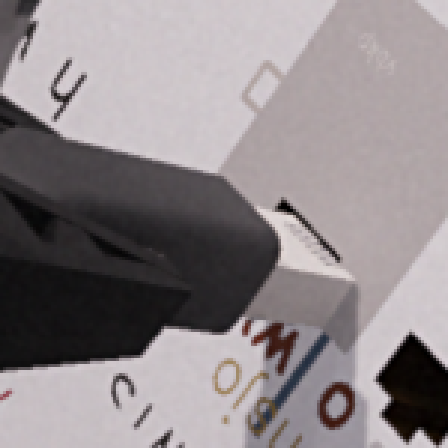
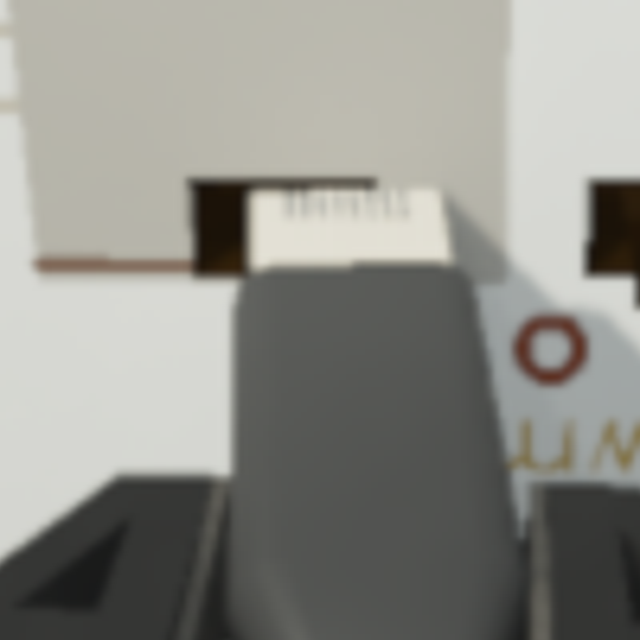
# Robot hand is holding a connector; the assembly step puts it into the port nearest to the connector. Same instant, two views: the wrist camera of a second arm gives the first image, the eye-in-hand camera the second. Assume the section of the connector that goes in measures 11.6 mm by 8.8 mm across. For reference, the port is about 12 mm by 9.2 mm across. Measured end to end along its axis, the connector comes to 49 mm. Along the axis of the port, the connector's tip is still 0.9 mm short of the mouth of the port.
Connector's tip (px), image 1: (308, 271)
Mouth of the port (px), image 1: (294, 252)
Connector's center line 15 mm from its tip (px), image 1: (220, 254)
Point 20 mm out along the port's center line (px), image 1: (170, 207)
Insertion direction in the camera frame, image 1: [0.49, 0.14, 0.86]
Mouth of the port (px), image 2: (284, 229)
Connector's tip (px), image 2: (345, 235)
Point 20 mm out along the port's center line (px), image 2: (254, 375)
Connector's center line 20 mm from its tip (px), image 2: (359, 403)
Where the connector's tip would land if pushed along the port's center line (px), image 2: (346, 230)
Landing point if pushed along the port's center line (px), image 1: (313, 273)
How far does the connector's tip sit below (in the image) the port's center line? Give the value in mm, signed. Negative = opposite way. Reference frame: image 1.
1.5
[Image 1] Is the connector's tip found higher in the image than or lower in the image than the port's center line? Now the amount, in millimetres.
1.5 mm lower
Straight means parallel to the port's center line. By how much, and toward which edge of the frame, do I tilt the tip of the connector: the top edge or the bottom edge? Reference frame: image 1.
5° toward the bottom edge
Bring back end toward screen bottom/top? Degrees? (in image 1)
Toward screen top, 5°
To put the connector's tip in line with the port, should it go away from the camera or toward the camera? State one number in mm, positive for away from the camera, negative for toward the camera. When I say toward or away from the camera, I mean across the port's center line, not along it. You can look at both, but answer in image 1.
3.7
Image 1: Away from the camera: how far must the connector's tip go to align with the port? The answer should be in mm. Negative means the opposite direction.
3.7
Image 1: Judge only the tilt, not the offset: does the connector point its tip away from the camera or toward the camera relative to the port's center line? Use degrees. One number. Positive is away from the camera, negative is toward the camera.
4
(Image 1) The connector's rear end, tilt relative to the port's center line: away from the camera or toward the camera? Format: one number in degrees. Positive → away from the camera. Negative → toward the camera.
-4
